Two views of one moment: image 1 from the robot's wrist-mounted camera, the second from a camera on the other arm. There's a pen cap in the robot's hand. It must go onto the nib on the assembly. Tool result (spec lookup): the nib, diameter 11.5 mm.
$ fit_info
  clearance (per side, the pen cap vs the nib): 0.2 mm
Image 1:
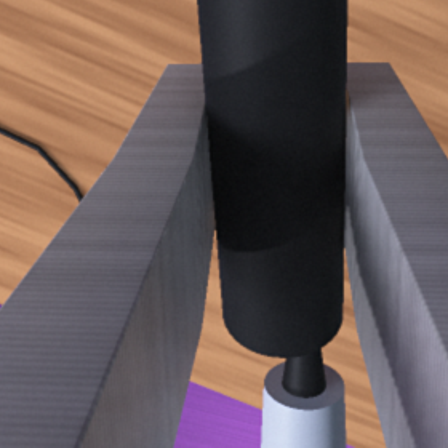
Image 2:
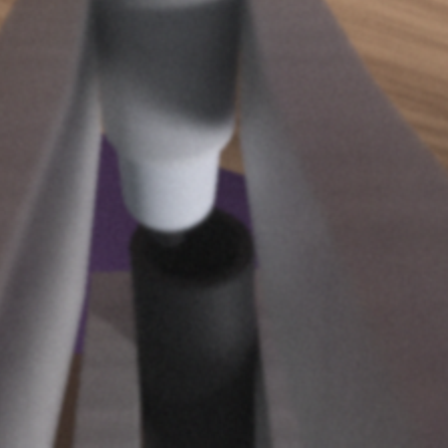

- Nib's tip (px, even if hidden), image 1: [304, 325]
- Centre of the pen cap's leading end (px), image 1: [282, 312]
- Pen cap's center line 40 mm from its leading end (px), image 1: [273, 30]
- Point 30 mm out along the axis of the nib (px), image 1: [306, 100]
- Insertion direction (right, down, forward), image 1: [0.03, 0.96, 0.27]
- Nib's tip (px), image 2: [168, 234]
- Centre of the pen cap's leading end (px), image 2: [191, 244]
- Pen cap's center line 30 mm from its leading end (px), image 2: [198, 414]
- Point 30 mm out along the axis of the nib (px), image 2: [169, 359]
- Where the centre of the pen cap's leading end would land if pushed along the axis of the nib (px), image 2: [191, 235]
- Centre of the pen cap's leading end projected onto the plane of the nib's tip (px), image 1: [282, 325]
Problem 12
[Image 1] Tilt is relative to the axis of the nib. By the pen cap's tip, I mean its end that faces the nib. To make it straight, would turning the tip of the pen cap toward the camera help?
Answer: Yes
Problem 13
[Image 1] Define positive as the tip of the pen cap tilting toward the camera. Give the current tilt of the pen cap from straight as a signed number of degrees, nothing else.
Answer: -14
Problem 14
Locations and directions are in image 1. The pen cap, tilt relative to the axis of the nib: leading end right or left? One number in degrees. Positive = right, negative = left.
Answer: +1
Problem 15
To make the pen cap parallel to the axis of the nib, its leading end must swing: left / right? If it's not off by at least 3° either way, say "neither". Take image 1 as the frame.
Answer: neither
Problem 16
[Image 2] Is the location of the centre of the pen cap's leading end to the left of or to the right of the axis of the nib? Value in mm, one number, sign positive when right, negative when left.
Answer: +2.8
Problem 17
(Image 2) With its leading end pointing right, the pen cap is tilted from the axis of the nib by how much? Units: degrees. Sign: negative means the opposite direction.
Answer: -2
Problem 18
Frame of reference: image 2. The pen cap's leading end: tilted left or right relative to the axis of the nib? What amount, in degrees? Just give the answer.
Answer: Left, 2°
